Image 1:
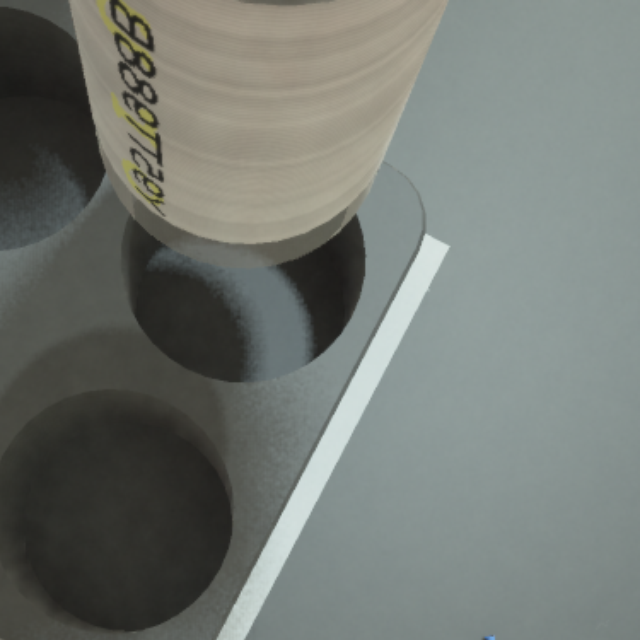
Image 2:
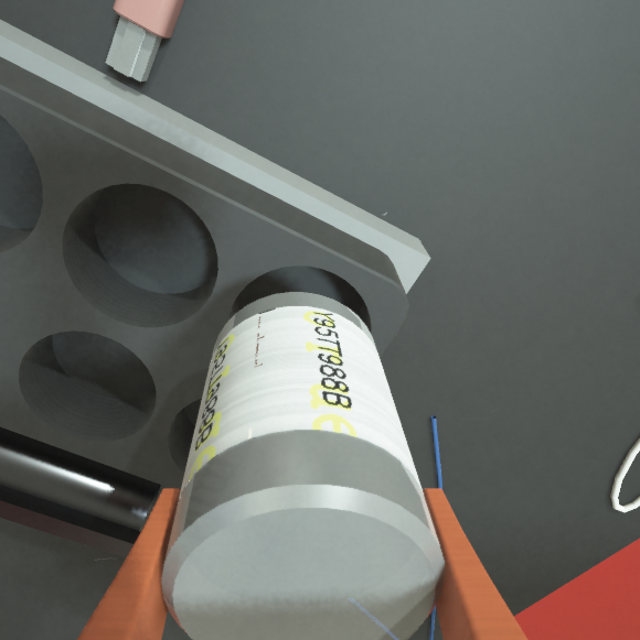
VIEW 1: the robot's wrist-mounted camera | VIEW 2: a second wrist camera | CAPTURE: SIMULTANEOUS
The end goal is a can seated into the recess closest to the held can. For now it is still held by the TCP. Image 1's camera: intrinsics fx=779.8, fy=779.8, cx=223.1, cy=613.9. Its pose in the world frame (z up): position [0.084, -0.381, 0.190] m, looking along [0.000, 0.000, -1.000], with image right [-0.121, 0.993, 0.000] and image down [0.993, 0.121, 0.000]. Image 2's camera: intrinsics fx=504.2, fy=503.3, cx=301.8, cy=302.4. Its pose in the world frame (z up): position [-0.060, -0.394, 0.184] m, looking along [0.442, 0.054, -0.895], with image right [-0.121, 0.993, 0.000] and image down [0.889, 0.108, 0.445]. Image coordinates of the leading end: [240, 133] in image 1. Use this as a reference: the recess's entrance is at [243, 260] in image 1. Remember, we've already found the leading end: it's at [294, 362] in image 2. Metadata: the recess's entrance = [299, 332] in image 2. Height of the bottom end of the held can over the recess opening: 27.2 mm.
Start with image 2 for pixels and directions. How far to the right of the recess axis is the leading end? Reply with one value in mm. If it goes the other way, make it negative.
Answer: -1.1
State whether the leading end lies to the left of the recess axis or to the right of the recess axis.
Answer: left
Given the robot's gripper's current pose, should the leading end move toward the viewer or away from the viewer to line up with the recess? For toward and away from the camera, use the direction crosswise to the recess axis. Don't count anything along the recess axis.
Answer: away
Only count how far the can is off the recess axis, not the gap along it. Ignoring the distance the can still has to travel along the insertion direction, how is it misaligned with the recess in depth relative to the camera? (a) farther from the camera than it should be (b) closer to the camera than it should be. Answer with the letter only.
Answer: b
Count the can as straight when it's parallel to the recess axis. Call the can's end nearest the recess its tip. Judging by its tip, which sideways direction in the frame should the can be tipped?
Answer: Right
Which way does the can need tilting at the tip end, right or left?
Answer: Right
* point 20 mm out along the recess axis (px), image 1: [246, 202]
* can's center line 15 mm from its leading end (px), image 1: [247, 61]
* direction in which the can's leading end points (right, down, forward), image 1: [-0.04, 0.00, 1.00]
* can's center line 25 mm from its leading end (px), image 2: [297, 425]
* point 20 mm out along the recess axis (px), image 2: [299, 367]
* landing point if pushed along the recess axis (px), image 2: [296, 313]
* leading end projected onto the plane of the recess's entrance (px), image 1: [237, 224]
